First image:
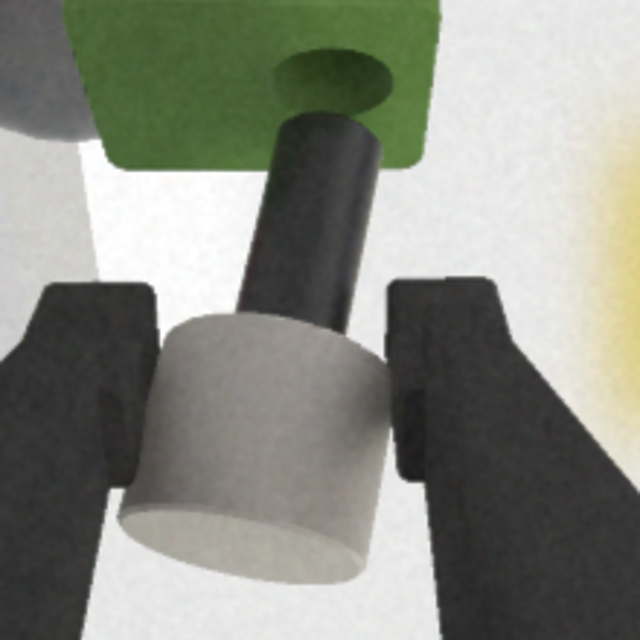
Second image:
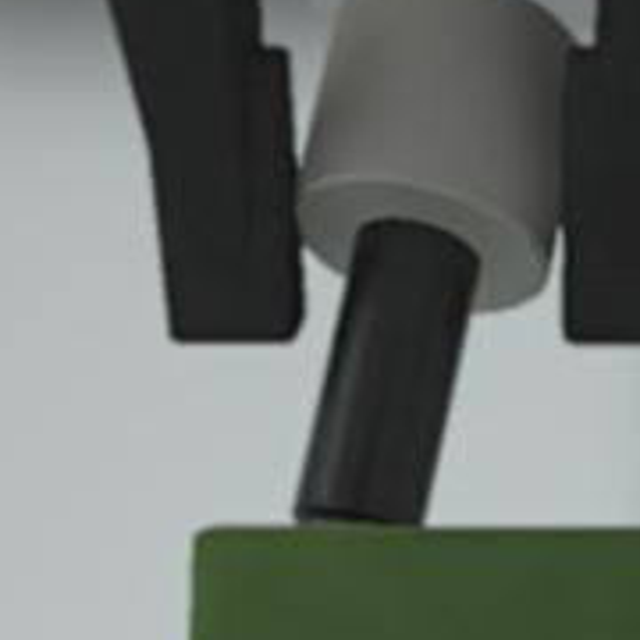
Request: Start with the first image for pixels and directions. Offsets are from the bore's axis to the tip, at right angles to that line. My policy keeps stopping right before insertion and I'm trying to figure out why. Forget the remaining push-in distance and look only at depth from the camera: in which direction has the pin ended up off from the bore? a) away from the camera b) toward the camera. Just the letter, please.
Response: a
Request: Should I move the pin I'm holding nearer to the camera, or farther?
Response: I should move it nearer.
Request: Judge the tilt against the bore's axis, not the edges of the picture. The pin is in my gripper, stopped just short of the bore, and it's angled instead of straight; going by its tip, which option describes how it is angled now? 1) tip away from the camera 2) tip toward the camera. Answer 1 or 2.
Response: 1
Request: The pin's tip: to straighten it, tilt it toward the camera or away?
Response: Toward, by 2°.
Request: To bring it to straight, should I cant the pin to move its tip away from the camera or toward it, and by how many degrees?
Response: Tip toward the camera, 2°
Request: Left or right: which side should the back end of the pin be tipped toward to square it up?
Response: Right
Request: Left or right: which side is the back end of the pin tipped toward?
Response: Left
